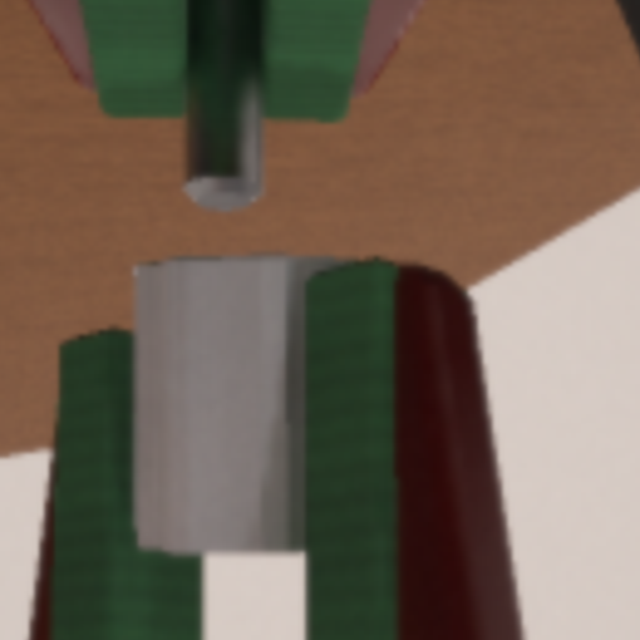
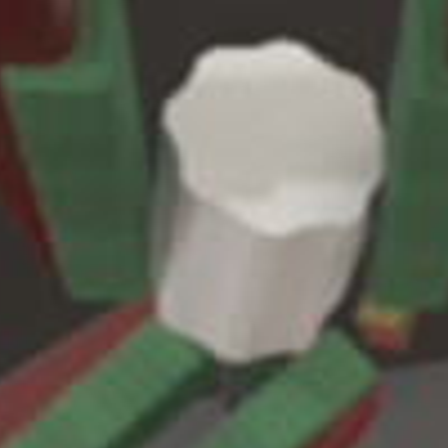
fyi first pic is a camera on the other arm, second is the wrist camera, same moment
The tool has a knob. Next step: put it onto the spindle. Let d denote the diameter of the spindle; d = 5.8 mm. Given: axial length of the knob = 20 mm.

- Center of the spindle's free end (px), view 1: (223, 201)
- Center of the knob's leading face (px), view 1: (256, 265)
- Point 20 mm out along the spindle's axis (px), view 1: (221, 472)
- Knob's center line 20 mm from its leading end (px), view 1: (259, 537)
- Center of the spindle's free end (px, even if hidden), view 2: (247, 324)
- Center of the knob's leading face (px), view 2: (243, 275)
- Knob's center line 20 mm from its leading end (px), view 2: (279, 139)
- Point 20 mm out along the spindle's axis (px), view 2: (247, 235)
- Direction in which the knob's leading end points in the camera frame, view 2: [-0.21, 0.34, 0.91]
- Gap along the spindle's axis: 4.2 mm
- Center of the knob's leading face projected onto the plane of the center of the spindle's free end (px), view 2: (243, 293)
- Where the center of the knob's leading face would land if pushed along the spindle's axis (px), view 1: (257, 210)
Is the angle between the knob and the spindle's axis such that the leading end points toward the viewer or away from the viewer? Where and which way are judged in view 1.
Toward
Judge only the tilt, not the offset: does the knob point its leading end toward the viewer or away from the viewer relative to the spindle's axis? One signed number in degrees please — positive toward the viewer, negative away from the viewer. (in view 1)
12
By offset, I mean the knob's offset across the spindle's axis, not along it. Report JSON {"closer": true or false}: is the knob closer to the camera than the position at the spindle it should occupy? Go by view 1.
{"closer": false}
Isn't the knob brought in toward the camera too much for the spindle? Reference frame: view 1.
No
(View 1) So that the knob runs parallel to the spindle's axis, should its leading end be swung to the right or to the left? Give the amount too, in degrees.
Right, 1°
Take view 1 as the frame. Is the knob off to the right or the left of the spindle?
It's off to the right.
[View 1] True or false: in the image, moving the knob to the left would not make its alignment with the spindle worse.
True
